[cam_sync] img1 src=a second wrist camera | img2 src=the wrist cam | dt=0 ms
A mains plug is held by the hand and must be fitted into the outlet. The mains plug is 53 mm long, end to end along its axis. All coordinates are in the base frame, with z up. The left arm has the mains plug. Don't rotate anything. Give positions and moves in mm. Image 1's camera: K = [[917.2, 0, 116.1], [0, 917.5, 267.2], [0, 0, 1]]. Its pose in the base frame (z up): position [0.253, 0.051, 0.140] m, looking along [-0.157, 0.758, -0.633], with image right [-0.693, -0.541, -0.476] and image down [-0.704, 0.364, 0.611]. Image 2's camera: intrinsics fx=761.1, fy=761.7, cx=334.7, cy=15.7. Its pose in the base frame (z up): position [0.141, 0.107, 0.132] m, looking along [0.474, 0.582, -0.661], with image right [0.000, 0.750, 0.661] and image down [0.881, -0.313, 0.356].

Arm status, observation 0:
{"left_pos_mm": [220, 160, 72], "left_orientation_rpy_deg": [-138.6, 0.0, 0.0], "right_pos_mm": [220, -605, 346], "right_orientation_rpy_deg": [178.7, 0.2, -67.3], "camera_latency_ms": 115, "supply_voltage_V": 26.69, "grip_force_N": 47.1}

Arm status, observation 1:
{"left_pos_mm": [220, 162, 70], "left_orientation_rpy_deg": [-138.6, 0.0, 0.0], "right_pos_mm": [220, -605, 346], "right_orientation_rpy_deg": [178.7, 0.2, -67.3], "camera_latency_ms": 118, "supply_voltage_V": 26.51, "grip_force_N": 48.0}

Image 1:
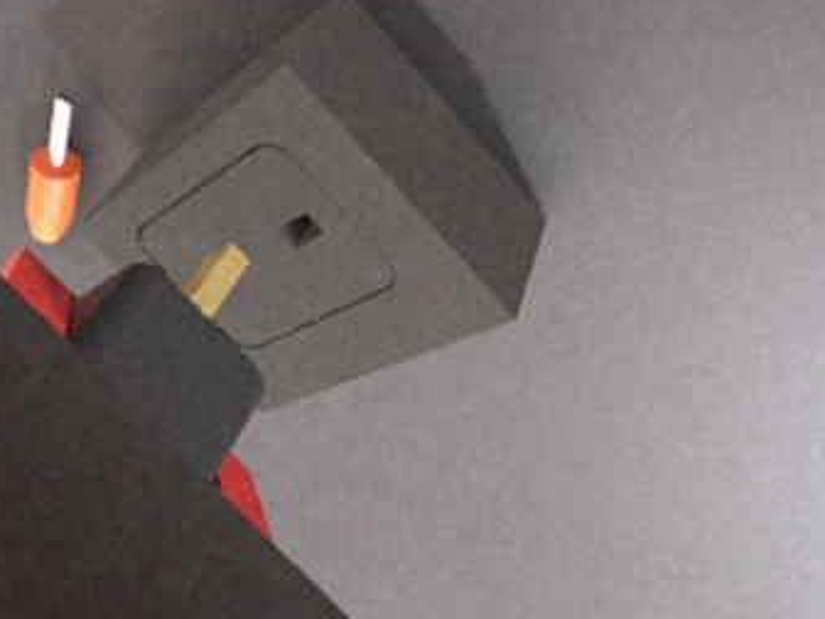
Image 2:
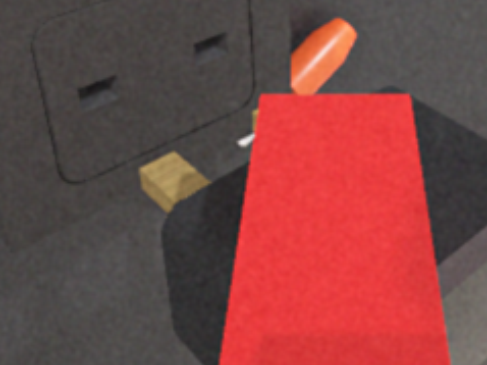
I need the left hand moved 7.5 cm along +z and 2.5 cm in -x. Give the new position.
[195, 162, 145]
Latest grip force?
48.0 N
